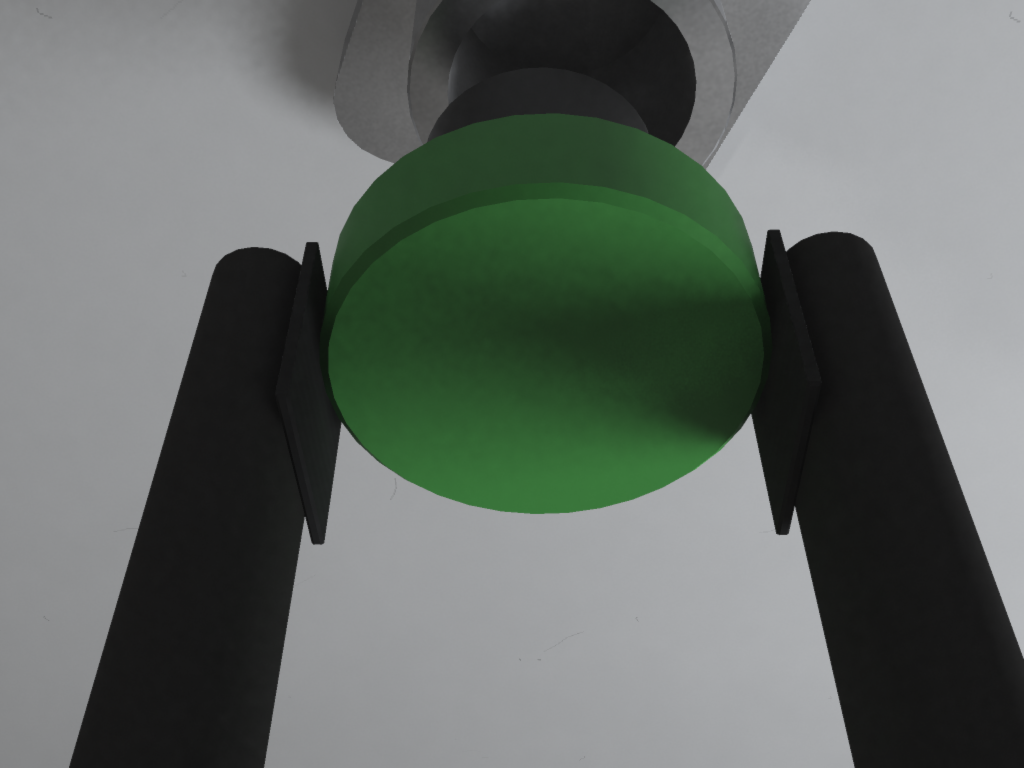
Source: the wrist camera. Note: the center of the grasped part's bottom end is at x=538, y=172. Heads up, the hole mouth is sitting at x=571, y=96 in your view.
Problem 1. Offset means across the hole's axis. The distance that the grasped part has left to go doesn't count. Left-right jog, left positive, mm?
-5 mm

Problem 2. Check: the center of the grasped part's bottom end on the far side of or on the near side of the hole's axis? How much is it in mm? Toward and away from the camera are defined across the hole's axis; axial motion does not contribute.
Near side, 1 mm

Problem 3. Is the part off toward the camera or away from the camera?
toward the camera

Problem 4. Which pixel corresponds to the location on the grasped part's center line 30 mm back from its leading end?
x=543, y=333

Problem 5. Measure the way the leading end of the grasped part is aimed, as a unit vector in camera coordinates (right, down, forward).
[0.00, -0.70, 0.71]

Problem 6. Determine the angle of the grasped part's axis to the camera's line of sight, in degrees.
34°

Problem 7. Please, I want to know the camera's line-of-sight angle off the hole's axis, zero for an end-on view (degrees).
31°

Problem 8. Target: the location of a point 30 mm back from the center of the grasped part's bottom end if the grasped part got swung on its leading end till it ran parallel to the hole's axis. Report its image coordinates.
x=543, y=333

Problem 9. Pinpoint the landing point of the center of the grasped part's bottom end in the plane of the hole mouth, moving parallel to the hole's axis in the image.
x=536, y=94
